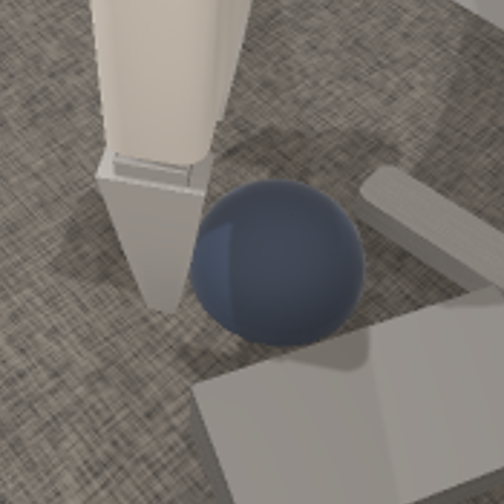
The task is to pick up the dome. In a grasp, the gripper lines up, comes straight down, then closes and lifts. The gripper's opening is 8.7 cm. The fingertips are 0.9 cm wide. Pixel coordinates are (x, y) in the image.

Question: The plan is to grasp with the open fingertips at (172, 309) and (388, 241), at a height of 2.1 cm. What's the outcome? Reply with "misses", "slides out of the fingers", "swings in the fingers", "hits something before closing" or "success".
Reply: slides out of the fingers
